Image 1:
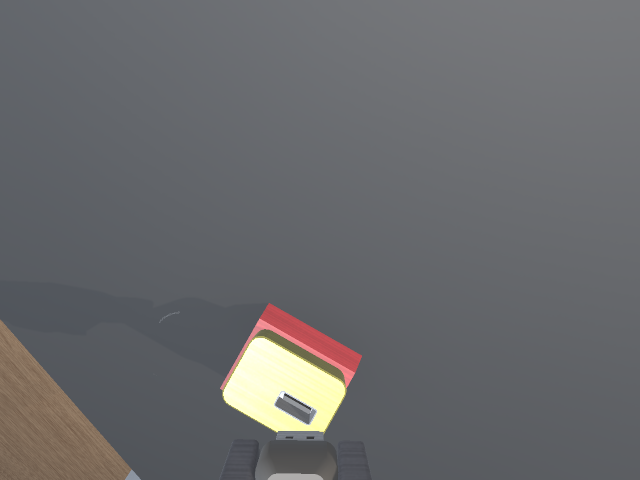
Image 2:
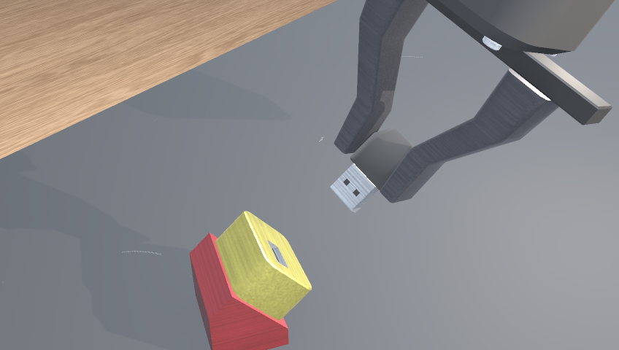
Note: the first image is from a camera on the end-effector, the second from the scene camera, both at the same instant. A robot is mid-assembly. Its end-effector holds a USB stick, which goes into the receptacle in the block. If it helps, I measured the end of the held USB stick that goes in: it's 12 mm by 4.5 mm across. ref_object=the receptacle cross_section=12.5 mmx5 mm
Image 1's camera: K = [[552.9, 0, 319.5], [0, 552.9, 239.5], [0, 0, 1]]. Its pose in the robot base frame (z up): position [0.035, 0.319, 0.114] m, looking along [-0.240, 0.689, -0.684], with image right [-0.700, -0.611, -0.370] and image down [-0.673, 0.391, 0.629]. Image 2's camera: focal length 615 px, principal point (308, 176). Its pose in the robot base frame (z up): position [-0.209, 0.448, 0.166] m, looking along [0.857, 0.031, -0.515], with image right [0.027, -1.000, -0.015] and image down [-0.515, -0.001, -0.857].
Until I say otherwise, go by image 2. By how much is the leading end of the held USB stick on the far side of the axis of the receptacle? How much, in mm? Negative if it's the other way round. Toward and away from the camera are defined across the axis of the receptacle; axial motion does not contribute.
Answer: -1.0
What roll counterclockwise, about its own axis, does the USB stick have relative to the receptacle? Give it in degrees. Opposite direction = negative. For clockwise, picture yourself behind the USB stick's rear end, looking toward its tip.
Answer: +28.8
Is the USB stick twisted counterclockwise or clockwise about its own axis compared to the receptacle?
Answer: Counterclockwise
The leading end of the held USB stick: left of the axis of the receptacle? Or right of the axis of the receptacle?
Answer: Right
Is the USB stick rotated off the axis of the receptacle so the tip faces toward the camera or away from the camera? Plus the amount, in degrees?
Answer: 0.4 degrees toward
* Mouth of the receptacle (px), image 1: (295, 408)
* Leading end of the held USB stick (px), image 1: (300, 439)
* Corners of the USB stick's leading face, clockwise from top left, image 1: (277, 430), (323, 431), (323, 448), (277, 447)
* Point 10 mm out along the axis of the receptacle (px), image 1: (293, 417)
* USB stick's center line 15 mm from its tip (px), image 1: (298, 460)
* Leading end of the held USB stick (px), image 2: (341, 200)
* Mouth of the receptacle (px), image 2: (277, 254)
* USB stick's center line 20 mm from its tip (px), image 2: (383, 159)
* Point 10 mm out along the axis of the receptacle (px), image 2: (297, 234)
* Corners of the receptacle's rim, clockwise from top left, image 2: (268, 240), (277, 247), (287, 267), (278, 261)
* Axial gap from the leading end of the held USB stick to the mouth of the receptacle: 29.9 mm
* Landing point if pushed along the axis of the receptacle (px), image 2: (282, 259)
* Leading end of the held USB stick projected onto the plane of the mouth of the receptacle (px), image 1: (304, 407)
